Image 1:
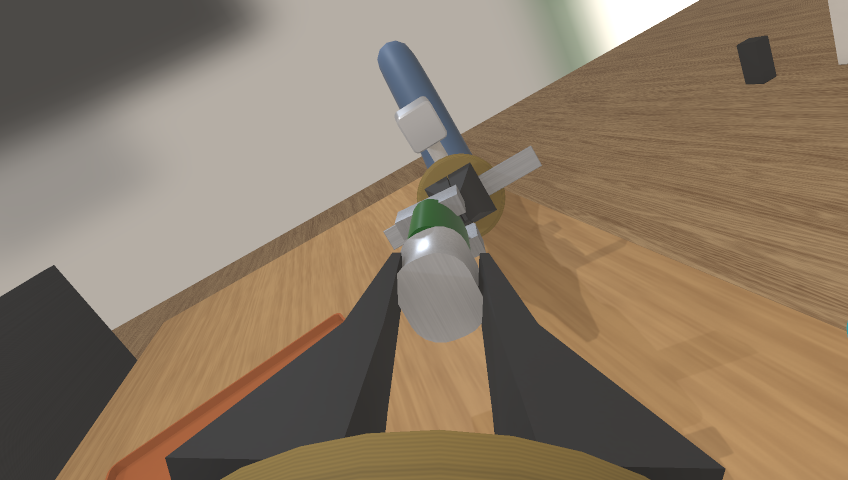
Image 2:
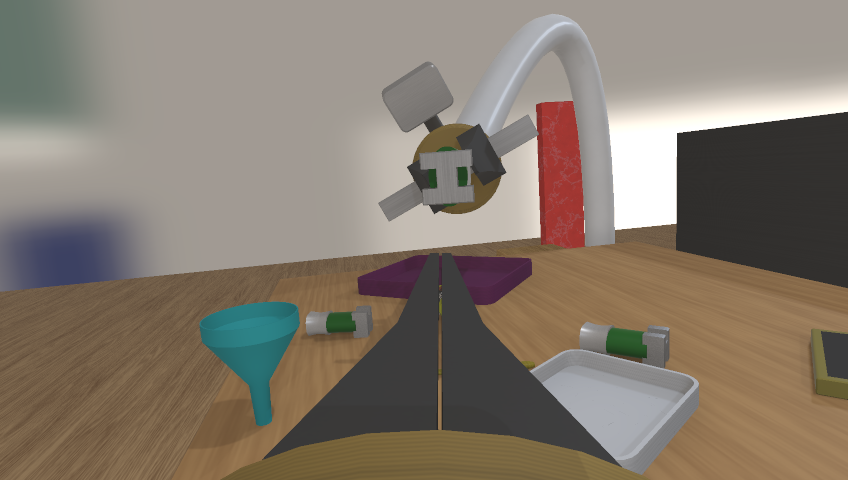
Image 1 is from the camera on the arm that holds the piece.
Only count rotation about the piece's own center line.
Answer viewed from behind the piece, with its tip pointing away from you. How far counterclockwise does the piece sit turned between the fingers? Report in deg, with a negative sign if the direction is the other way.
26
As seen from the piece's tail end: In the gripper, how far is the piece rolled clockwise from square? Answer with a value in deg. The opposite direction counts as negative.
-26
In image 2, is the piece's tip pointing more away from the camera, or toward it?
Toward
